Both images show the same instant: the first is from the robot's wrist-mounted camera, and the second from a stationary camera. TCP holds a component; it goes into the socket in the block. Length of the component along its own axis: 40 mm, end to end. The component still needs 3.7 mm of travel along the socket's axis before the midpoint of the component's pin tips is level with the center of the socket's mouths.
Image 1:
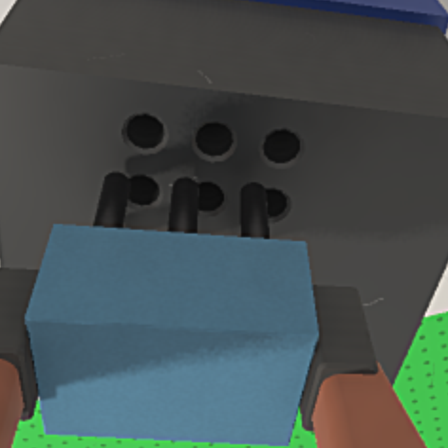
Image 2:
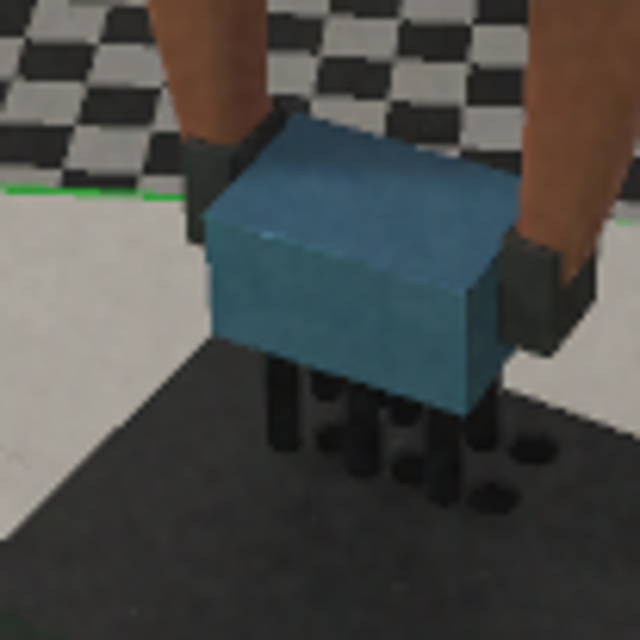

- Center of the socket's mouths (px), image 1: (210, 171)
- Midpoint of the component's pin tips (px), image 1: (184, 215)
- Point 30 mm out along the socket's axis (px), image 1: (210, 278)
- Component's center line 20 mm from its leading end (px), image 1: (178, 290)
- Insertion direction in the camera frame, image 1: [-0.02, -0.66, 0.75]
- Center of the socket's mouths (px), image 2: (436, 442)
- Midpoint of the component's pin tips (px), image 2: (384, 441)
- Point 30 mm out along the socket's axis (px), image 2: (442, 262)
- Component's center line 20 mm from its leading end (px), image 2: (381, 324)
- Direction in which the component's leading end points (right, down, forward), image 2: [0.02, 0.74, 0.67]
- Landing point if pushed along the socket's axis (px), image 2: (383, 463)
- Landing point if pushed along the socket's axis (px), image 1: (184, 204)

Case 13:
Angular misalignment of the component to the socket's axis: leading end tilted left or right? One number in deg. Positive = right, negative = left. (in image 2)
2

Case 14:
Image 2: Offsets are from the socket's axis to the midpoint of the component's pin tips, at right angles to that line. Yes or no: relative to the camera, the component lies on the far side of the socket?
No

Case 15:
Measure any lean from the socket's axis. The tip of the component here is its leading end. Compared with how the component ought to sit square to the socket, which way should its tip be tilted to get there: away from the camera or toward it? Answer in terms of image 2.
Toward it

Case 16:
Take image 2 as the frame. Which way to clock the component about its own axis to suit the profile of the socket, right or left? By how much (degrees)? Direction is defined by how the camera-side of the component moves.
2° left
